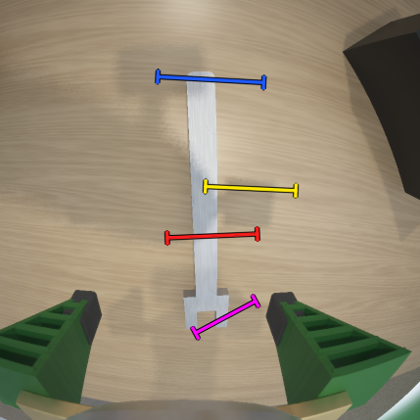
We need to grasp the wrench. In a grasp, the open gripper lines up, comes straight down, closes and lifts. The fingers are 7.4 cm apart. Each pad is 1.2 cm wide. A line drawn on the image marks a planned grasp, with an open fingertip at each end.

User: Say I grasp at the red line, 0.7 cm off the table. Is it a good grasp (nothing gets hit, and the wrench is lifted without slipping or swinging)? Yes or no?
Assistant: Yes
